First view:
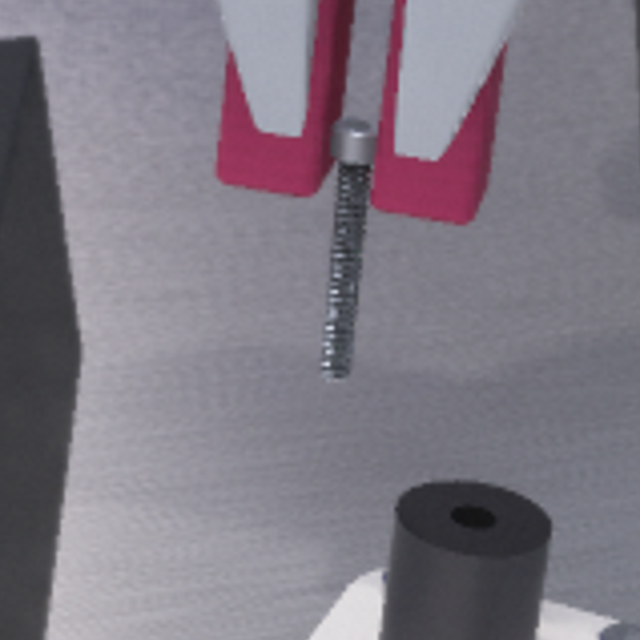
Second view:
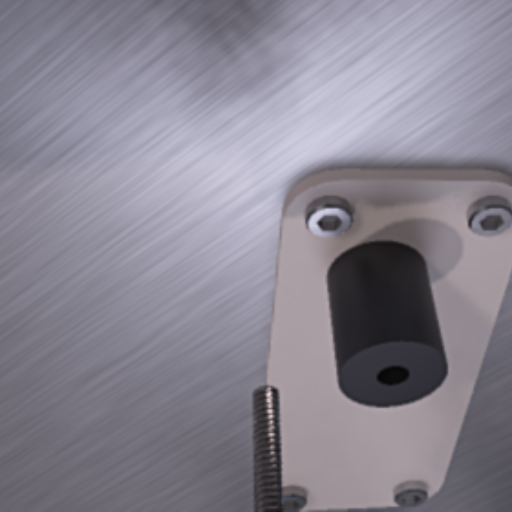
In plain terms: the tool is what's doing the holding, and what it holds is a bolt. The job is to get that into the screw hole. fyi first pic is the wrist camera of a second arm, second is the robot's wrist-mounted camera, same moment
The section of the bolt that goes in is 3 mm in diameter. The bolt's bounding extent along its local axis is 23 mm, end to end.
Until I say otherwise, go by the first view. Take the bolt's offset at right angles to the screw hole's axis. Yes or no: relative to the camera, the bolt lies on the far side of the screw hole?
Yes

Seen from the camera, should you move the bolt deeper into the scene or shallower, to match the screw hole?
Shallower

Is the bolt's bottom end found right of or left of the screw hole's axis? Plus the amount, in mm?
Left, 13.4 mm

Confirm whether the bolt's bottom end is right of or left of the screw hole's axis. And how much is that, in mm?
Left, 13.4 mm

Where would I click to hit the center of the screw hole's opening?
(473, 517)

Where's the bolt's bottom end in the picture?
(334, 374)

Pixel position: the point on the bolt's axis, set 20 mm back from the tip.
(355, 161)

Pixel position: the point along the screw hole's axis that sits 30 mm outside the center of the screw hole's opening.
(519, 183)

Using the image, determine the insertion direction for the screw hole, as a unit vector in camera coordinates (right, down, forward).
[-0.11, 0.96, 0.26]

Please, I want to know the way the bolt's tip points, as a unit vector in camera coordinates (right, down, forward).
[-0.09, 0.96, 0.25]

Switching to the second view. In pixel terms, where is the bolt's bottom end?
(265, 392)

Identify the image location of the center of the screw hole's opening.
(393, 375)

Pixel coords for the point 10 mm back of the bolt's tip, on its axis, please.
(268, 480)

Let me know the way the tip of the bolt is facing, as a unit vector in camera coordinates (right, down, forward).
[-0.09, -0.62, 0.78]

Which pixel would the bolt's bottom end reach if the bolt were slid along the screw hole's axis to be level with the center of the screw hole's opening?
(263, 343)

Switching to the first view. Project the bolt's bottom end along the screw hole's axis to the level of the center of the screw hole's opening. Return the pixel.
(326, 439)

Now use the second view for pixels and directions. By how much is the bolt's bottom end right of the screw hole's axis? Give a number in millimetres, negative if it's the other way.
-14.5

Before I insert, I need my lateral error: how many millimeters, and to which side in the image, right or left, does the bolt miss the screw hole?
14.5 mm, left
